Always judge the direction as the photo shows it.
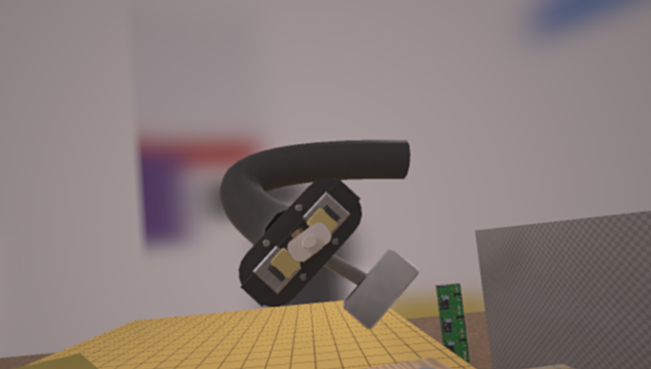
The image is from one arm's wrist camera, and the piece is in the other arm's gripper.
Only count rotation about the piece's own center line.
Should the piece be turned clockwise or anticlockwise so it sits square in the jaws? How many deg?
Anticlockwise, 11 degrees
